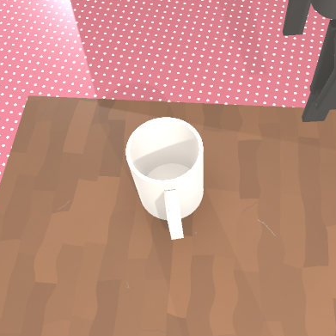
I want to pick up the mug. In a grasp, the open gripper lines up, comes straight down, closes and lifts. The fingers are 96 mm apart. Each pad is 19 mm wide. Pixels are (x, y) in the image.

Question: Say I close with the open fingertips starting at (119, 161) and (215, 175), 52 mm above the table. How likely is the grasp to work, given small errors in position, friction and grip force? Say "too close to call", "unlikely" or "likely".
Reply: likely
